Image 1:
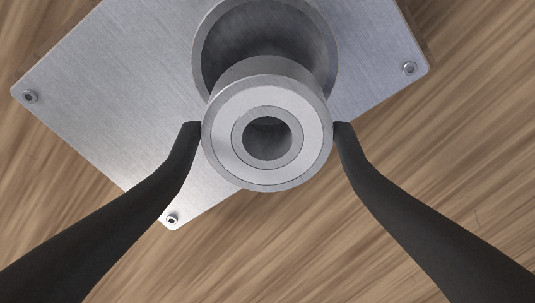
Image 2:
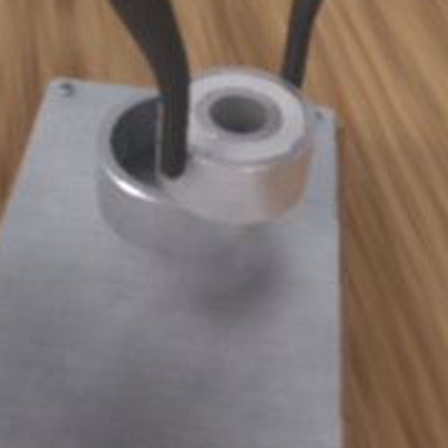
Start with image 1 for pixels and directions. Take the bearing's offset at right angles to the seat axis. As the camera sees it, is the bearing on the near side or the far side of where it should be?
the far side
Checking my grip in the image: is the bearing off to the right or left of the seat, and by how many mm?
Right, 1 mm
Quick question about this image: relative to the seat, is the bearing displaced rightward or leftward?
It's displaced rightward.
